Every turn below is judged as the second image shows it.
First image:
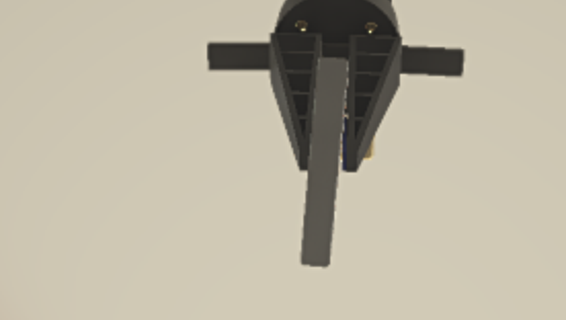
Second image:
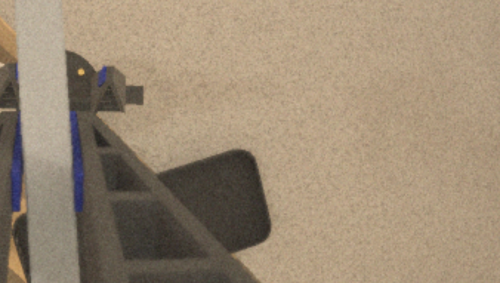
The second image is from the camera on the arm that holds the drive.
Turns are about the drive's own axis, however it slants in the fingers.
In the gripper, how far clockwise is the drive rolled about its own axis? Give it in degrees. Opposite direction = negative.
-4
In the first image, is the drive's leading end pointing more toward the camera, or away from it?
toward
